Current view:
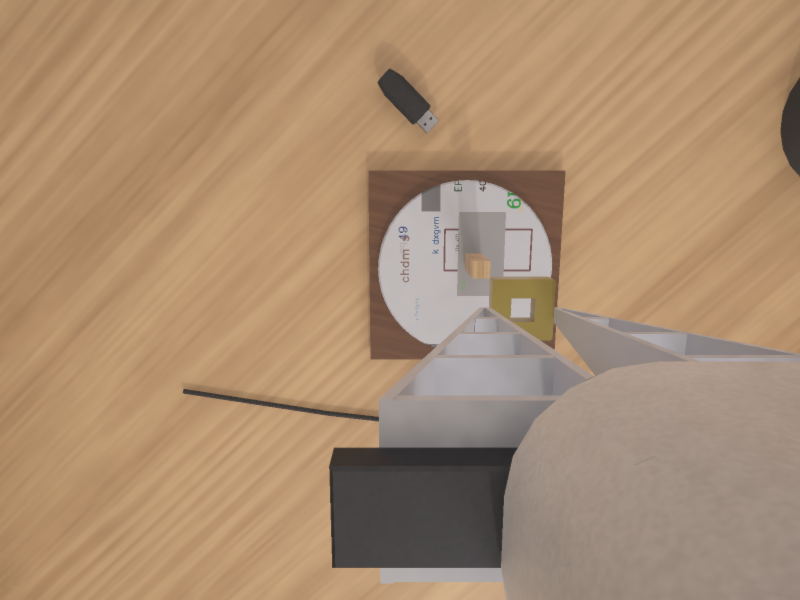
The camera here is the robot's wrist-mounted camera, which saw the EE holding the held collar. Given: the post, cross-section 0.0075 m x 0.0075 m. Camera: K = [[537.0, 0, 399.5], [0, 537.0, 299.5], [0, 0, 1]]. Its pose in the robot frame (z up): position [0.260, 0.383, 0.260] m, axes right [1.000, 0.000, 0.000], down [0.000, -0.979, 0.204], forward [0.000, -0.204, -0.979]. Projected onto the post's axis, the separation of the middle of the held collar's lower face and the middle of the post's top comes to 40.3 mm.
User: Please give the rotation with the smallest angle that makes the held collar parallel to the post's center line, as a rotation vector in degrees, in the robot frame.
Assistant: [0, 0, 0]
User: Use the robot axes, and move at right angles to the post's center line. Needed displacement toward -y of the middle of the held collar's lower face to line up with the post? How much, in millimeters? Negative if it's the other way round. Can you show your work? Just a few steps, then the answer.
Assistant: Move to the right ≈ -7.5 mm, along [1.00, 0.00, 0.00]
Move toward the bottom of the picture ≈ -6.9 mm, along [0.00, -1.00, 0.00]
y: -7.5 × 0.0 + -6.9 × -1.0 = 6.9 mm
Answer: -6.9
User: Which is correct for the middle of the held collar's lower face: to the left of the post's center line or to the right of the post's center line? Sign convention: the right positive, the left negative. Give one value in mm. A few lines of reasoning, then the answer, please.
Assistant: Leading end at [519, 306], post at [481, 269]
Gap along the axis ≈ 40.3 mm
Pushed straight on, it lands at [498, 286]
Its miss has a component of 17.6 px to the right
Scale that way ≈ 2.36 px/mm
Offset = 17.6 / 2.36 = 7.5 mm
Answer: 7.5
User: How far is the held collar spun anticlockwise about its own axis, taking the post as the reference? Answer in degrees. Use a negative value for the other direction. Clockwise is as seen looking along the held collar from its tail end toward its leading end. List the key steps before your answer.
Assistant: Across its leading end, its midline runs from [517, 335] to [520, 276]
Matched to the post, that would run from [517, 335] to [520, 276]
So it's rolled about 0°
Answer: 0
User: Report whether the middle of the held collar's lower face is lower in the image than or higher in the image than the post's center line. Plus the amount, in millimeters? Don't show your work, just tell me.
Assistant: Lower, 6.9 mm
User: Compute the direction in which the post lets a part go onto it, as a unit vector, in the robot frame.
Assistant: [0.00, 0.00, -1.00]
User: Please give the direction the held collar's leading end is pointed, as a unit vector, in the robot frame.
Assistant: [0.00, 0.00, -1.00]
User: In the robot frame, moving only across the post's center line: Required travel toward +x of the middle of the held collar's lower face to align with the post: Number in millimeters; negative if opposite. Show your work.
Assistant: Move to the right ≈ -7.5 mm, along [1.00, 0.00, 0.00]
Move toward the bottom of the picture ≈ -6.9 mm, along [0.00, -1.00, 0.00]
x: -7.5 × 1.0 + -6.9 × 0.0 = -7.5 mm
Answer: -7.5
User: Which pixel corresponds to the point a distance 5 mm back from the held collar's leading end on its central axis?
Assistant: [522, 309]
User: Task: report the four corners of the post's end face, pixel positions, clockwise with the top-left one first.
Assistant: [472, 261], [490, 261], [489, 278], [472, 278]
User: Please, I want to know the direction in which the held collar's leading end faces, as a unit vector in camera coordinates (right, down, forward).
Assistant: [0.00, -0.20, 0.98]
